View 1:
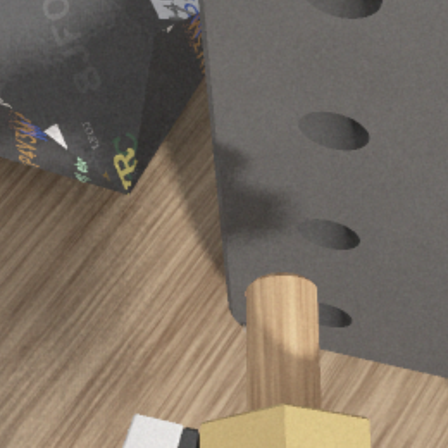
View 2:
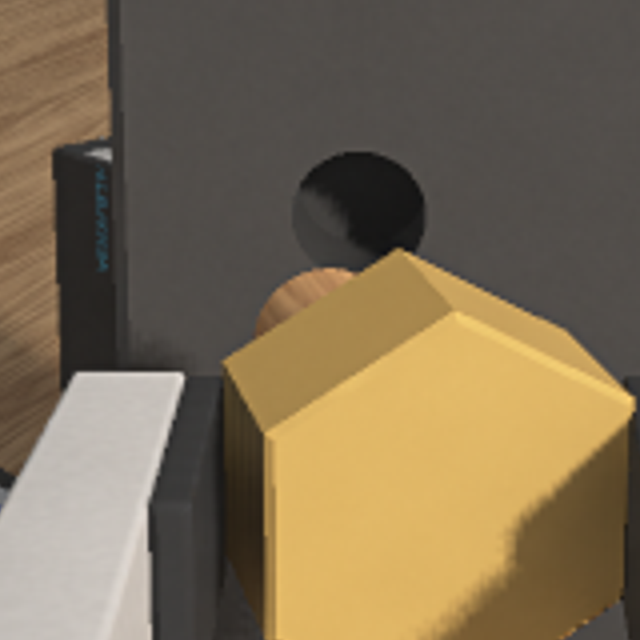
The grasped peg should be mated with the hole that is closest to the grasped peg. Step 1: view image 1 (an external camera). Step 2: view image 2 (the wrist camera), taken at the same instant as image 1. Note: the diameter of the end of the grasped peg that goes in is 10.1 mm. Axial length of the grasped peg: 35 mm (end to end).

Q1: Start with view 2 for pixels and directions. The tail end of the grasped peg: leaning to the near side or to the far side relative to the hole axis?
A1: near side
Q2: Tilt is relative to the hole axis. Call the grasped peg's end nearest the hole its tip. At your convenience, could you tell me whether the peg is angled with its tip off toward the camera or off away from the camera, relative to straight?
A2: Away
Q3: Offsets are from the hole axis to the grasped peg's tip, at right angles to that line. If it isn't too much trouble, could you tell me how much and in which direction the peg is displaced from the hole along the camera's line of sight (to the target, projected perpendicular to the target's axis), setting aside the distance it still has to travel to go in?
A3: 1.2 mm away from the camera
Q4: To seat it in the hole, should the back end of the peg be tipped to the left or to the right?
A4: left
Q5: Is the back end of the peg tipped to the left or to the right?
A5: right
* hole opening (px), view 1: [333, 131]
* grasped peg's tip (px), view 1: [281, 284]
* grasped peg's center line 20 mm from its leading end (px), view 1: [284, 422]
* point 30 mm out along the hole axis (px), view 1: [287, 313]
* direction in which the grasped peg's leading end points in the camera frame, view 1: [-0.03, -0.82, 0.57]
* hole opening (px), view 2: [359, 216]
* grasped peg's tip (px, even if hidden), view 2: [321, 332]
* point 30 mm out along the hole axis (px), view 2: [346, 339]
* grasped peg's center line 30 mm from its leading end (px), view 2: [431, 487]
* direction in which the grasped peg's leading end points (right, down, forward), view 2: [-0.34, -0.26, 0.90]
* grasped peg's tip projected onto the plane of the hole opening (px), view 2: [336, 227]
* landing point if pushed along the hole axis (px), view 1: [321, 132]
